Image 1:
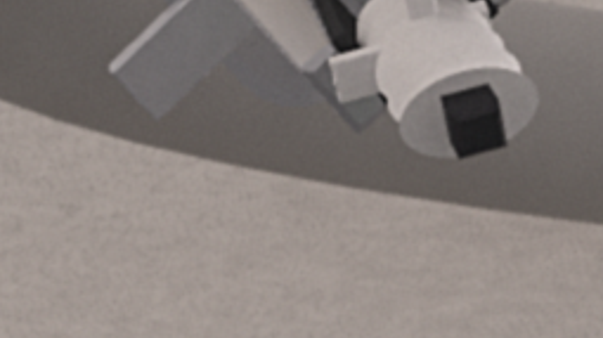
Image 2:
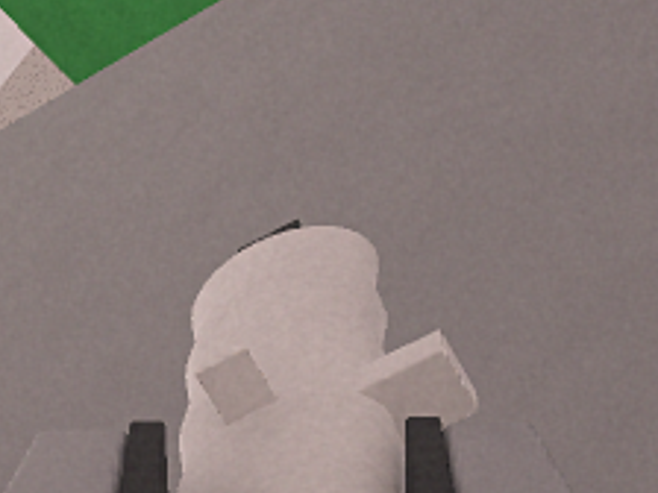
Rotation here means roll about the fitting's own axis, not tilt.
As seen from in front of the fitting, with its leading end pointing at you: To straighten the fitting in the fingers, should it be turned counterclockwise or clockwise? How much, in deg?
28° counterclockwise

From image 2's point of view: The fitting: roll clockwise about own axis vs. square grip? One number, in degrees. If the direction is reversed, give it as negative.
-28

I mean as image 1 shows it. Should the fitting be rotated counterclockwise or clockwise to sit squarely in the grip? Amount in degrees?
28° counterclockwise

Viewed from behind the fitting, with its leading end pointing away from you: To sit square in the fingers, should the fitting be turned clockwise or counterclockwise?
clockwise
